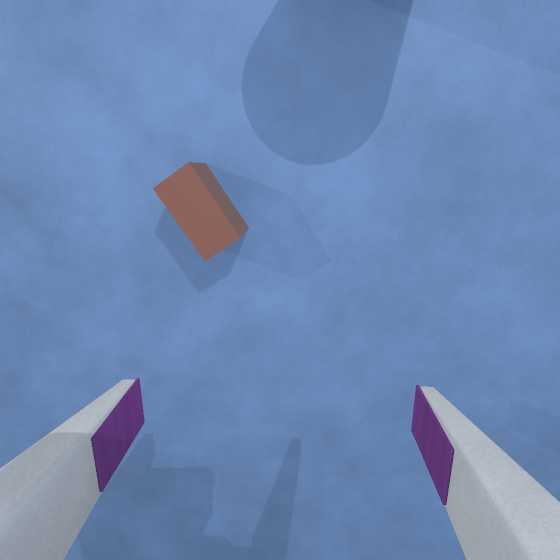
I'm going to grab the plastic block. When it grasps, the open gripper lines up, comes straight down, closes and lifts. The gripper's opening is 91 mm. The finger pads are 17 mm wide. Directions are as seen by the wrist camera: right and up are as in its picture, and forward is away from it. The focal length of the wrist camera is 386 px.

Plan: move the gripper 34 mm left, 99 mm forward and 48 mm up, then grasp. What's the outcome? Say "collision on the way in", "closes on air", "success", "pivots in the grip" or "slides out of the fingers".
slides out of the fingers

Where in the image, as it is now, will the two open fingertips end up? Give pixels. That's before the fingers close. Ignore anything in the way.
(144, 267) and (297, 269)

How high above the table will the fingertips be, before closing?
23 mm

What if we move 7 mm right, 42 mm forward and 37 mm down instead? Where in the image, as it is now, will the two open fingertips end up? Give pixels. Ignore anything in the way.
(192, 453) and (397, 460)

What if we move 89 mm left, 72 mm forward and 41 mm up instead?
(21, 280) and (192, 283)
